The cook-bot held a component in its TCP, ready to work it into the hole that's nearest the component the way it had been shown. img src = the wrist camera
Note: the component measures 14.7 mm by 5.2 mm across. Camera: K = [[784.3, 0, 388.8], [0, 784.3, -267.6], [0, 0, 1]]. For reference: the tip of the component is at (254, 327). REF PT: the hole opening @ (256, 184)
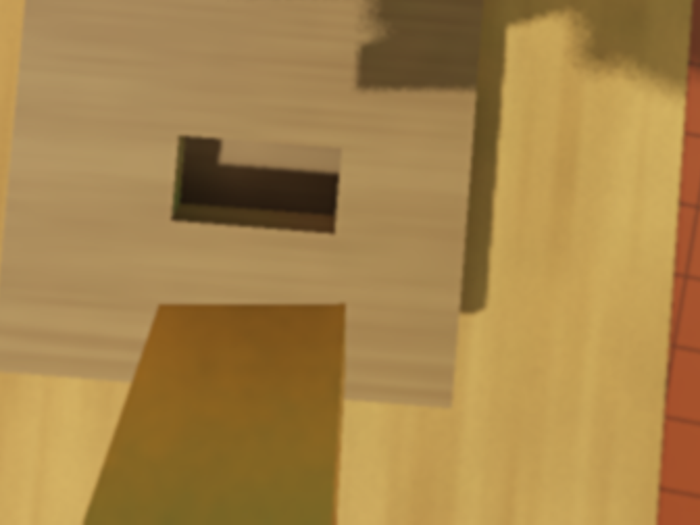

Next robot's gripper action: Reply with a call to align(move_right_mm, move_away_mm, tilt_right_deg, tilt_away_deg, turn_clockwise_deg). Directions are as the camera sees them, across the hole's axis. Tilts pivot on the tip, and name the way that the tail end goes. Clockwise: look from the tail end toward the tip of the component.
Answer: align(-3.4, 7.0, -2, -7, 5)
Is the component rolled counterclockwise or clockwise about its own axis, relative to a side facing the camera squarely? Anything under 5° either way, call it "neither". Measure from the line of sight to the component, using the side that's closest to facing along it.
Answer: counterclockwise
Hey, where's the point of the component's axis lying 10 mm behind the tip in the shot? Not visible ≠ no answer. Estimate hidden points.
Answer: (229, 454)
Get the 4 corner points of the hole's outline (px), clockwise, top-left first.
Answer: (178, 135), (341, 148), (334, 234), (170, 221)
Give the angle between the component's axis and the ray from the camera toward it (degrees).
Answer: 43°
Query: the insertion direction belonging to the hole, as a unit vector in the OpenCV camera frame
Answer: [0.00, 0.03, 1.00]
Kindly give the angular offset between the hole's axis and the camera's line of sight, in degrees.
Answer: 29°
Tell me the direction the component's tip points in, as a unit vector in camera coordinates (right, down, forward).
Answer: [0.00, -0.10, 1.00]
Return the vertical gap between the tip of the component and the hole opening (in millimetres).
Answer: 31.7 mm
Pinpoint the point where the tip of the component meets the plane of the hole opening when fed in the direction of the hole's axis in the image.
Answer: (299, 134)
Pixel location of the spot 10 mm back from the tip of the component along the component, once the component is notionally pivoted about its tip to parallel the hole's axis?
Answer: (228, 436)
